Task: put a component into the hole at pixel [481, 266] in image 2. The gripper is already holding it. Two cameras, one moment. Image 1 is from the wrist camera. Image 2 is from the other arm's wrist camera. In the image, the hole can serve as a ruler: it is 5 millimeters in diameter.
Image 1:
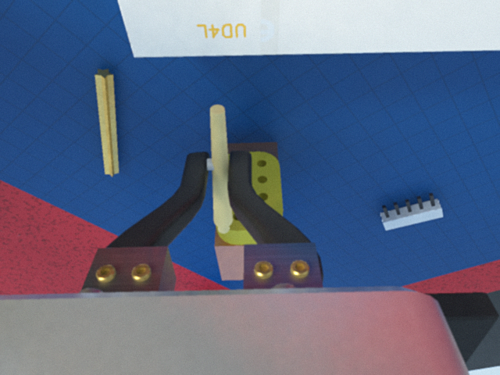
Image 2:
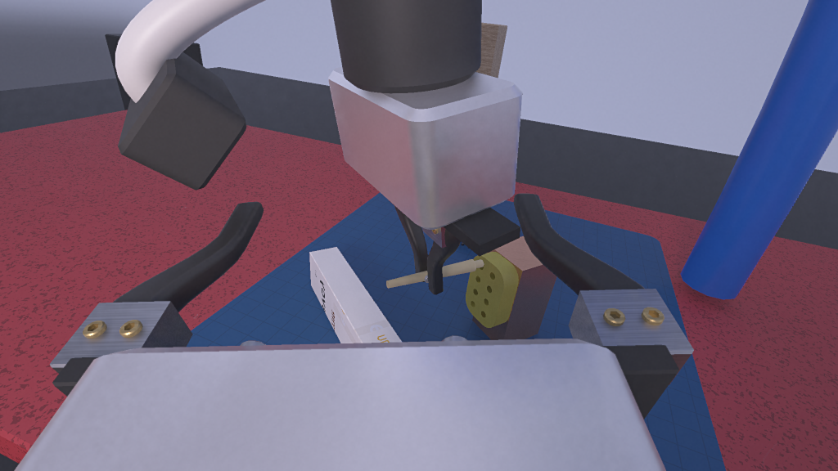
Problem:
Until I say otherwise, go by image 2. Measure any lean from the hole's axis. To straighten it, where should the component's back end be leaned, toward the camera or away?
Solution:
It should be leaned toward the camera.
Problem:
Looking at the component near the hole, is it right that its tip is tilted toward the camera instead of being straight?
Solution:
Yes
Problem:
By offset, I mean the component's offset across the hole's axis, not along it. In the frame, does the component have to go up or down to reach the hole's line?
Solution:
It has to go down in the frame.
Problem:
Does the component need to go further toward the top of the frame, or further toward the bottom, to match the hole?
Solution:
Further toward the bottom
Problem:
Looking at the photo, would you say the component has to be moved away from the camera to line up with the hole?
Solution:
Yes
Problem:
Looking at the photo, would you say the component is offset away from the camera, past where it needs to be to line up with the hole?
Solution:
No
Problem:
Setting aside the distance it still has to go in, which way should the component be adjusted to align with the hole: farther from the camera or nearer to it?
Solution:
Farther
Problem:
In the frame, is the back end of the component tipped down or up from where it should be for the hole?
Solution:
up
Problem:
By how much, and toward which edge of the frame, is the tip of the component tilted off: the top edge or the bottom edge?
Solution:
2° toward the bottom edge
